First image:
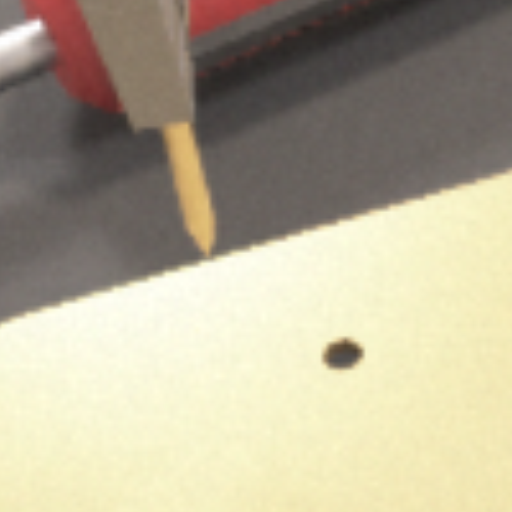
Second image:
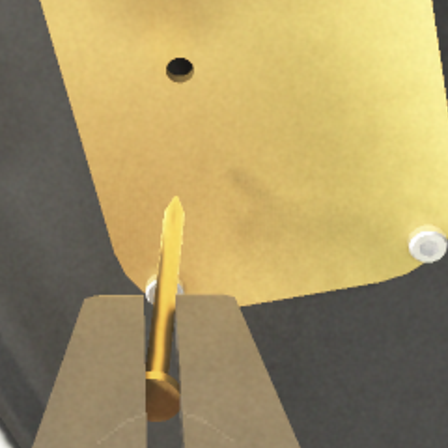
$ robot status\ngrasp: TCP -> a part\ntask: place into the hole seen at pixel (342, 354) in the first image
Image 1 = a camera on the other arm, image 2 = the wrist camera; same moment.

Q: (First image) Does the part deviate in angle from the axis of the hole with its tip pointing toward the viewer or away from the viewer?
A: toward
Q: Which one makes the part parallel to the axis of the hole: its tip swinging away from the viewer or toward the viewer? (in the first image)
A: away
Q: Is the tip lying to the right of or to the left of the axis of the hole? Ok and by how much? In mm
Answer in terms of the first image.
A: 9.0 mm left
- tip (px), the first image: (207, 252)
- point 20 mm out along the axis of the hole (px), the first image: (306, 200)
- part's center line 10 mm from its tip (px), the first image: (185, 164)
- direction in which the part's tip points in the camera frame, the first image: [0.03, 0.63, 0.78]
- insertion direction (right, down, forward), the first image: [0.02, 0.58, 0.82]
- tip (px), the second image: (176, 196)
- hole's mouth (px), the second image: (180, 70)
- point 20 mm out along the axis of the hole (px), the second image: (181, 156)
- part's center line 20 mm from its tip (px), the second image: (164, 309)
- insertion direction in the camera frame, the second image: [0.01, -0.37, 0.93]
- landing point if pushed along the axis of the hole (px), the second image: (175, 131)
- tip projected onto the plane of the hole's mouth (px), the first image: (238, 363)
